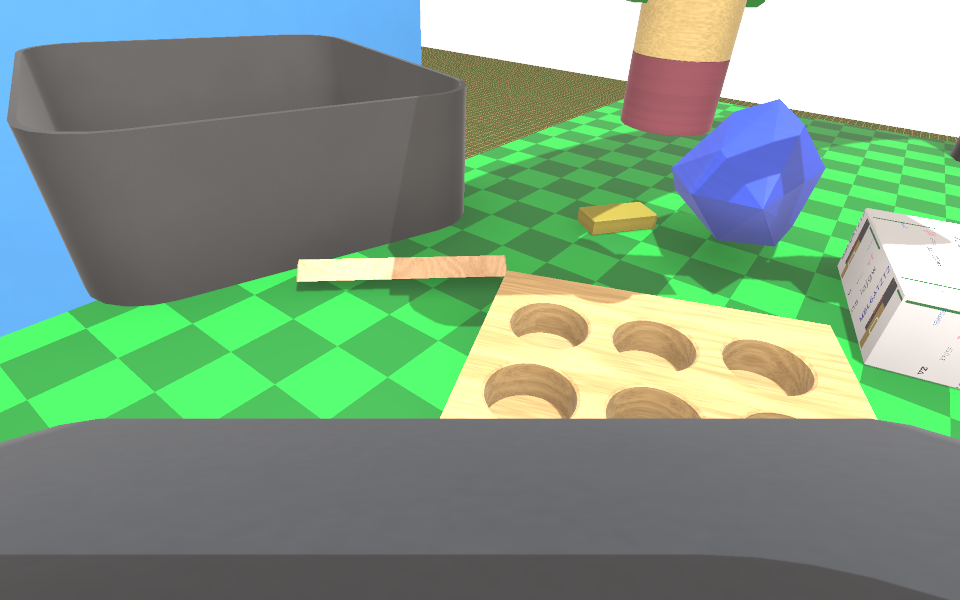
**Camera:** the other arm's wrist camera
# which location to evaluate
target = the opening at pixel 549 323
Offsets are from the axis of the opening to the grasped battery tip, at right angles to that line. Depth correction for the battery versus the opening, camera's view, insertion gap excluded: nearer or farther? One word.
nearer

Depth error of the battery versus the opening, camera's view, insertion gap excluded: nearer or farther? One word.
farther

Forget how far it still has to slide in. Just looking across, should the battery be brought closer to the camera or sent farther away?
closer

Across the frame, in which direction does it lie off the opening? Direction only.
right
